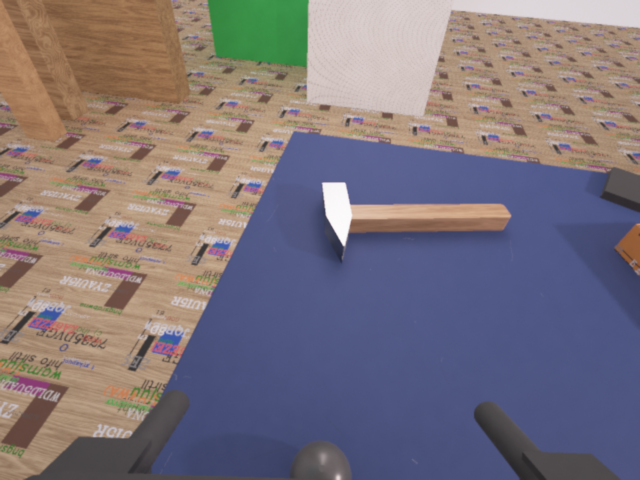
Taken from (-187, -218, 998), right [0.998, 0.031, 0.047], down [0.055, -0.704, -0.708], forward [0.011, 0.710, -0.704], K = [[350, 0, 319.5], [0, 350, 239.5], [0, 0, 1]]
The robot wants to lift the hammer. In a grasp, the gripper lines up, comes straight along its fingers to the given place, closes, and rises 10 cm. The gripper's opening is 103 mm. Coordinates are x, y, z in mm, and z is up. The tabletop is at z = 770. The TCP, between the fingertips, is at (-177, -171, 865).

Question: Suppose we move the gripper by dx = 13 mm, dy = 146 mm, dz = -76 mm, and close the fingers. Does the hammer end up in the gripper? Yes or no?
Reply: No

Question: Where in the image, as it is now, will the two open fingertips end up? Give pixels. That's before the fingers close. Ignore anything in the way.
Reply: (280, 252) and (406, 258)

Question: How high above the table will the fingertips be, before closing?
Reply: 19 mm
